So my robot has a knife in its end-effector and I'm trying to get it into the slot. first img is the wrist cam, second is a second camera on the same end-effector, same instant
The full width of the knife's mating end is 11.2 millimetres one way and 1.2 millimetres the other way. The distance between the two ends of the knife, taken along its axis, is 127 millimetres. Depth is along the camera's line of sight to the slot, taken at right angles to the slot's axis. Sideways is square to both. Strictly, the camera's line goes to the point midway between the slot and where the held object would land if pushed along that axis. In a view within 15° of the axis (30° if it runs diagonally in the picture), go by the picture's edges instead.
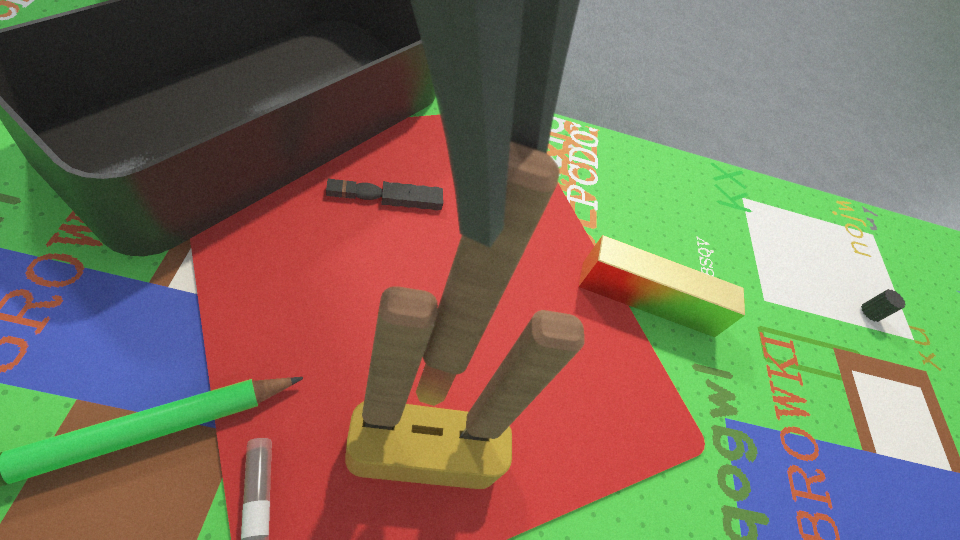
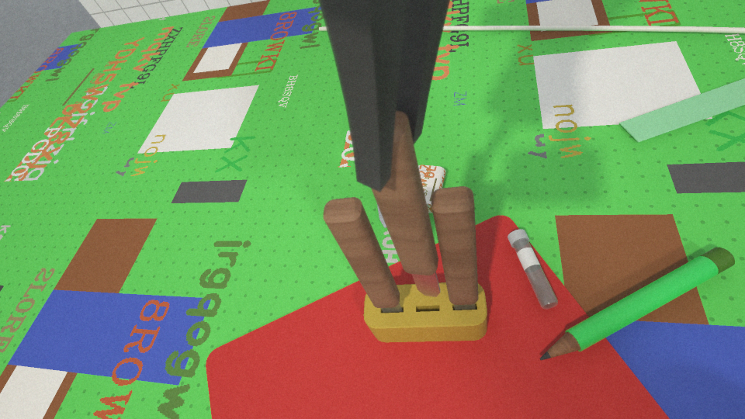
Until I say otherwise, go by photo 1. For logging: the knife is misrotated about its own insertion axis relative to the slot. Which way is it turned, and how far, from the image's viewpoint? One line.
clockwise 10 degrees
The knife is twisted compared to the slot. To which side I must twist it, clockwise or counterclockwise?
Counterclockwise
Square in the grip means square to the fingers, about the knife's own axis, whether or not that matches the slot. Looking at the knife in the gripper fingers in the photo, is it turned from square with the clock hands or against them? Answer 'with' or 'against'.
against
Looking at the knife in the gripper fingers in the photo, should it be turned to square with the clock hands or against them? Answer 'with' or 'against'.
with
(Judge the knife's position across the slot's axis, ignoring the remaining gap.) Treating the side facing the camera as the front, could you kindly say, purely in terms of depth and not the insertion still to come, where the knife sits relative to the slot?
Behind it
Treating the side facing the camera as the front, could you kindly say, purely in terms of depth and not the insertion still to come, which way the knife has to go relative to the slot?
Toward the front
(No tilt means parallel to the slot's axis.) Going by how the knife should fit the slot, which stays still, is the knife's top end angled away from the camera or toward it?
The top end is angled 3 degrees away from the camera.
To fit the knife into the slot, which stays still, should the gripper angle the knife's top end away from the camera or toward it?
Angle the top end 3 degrees toward the camera.
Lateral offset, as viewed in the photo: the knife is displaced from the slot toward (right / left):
Left
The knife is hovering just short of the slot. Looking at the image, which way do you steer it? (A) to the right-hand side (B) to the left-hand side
A
